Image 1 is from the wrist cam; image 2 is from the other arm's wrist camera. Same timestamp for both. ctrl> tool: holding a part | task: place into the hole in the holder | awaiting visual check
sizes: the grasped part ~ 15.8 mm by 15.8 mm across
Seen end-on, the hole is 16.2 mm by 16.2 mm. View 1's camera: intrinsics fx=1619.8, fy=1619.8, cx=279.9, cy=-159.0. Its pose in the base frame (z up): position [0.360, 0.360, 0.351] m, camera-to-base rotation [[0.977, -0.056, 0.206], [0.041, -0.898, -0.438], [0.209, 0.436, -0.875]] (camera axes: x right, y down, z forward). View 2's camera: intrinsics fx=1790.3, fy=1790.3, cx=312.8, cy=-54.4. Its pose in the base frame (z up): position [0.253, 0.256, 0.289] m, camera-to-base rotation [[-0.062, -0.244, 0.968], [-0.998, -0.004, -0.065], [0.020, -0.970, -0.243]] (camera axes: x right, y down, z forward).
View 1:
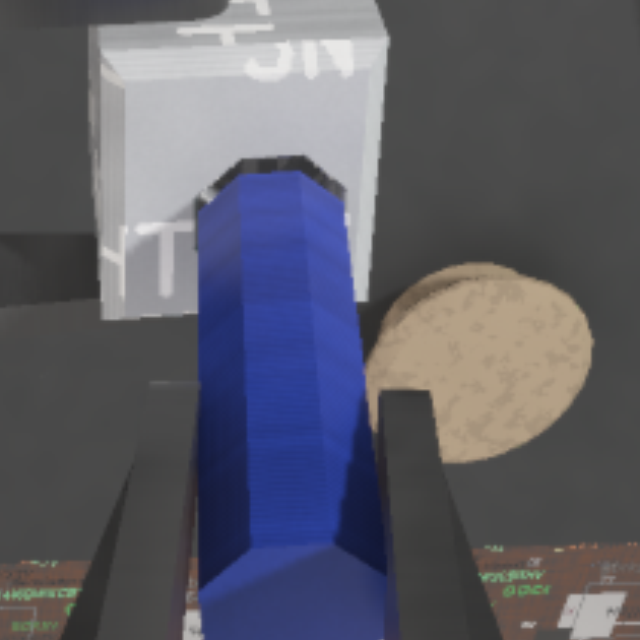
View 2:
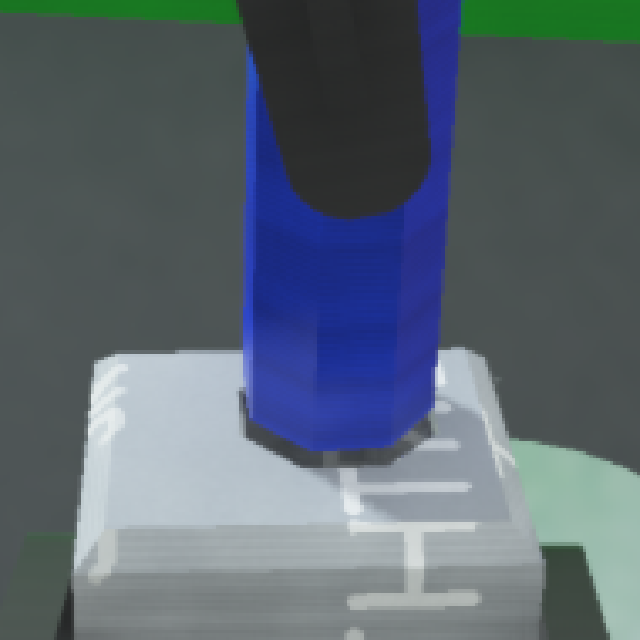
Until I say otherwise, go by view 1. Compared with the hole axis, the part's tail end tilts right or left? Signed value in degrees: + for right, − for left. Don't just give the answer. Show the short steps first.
Leading end at (272, 231)
30 mm back along its center line: (285, 441)
If it were straight, that would be at (318, 440)
The difference has a component of 33.1 px left
At about 10.75 px/mm, that's 33.1 / 10.75 = 3.1 mm
Its tail end leans asin(3.1 / 30) = 6° that way, so its leading end points right
Answer: -6
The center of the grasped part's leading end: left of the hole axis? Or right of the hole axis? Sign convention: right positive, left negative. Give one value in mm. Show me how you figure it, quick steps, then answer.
Leading end at (272, 231), hole at (269, 218)
Gap along the axis ≈ 2.1 mm
Pushed straight in, it lands at (269, 218)
Its miss has a component of 0.0 px right
Scale that way ≈ 9.03 px/mm
Offset = 0.0 / 9.03 = 0.0 mm
Answer: 0.0
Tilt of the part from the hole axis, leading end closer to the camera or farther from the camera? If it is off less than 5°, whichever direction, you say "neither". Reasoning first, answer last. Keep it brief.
Leading end at (272, 231)
30 mm back along its center line: (285, 441)
If it were straight, that would be at (318, 440)
The difference has a component of 4.8 px closer to the camera
At about 7.74 px/mm, that's 4.8 / 7.74 = 0.6 mm
Its tail end leans asin(0.6 / 30) = 1° that way, so its leading end points farther from the camera
Answer: neither
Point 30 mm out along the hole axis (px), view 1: (315, 423)
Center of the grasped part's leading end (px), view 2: (337, 389)
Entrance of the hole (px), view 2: (336, 410)
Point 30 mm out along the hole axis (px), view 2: (346, 90)
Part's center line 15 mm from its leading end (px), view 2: (343, 242)
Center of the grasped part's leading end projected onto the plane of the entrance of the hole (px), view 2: (336, 410)
